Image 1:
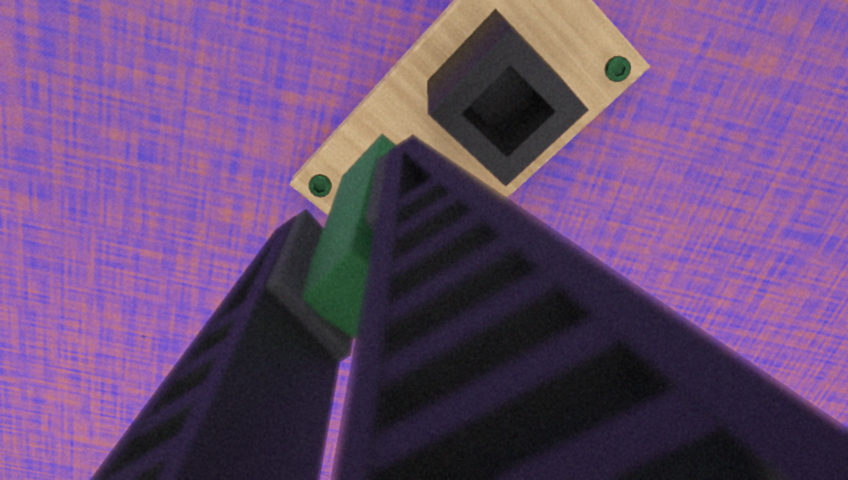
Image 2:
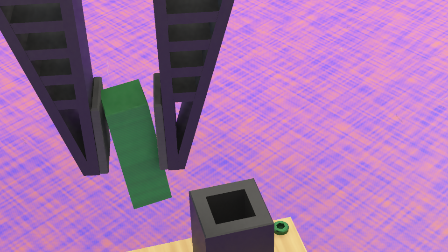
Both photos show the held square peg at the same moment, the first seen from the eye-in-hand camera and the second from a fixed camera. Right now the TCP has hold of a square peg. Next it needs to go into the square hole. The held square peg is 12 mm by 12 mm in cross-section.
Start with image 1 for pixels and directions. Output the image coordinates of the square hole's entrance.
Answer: [508, 112]

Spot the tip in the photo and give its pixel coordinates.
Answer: [386, 174]

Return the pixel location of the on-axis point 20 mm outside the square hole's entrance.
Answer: [523, 147]

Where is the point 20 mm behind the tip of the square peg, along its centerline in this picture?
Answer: [373, 231]

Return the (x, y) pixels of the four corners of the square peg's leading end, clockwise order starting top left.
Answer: [382, 132], [431, 172], [390, 212], [342, 175]

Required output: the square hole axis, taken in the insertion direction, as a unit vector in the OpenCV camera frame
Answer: [0.00, -0.45, 0.89]

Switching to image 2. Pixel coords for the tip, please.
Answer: [148, 190]

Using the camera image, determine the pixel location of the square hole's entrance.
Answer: [230, 206]

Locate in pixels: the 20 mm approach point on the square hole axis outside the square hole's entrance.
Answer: [229, 156]

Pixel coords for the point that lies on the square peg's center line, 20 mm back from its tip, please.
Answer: [135, 143]

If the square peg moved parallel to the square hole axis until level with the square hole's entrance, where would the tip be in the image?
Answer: [149, 201]

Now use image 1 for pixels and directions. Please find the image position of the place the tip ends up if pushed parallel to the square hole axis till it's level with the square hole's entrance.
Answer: [387, 165]

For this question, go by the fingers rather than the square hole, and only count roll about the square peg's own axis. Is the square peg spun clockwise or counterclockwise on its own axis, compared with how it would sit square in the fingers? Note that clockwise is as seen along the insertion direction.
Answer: Counterclockwise

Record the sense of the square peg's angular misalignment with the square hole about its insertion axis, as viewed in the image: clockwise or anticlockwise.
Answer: anticlockwise

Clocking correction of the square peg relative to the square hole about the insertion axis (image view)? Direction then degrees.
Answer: CW 2 deg

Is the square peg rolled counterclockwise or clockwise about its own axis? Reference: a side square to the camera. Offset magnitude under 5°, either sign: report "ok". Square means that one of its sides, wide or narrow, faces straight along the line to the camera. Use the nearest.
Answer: Clockwise

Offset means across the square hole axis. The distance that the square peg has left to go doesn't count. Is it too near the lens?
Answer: No

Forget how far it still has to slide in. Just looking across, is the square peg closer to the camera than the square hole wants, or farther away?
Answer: farther away

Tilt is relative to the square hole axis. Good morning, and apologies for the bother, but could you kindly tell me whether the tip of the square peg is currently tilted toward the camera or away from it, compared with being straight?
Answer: Toward

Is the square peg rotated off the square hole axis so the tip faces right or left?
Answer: Right

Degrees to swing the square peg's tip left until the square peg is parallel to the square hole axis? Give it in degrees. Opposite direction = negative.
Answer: 4

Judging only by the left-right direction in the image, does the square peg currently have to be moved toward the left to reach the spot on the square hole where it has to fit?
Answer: No

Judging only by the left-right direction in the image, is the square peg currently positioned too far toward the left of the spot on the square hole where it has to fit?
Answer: Yes
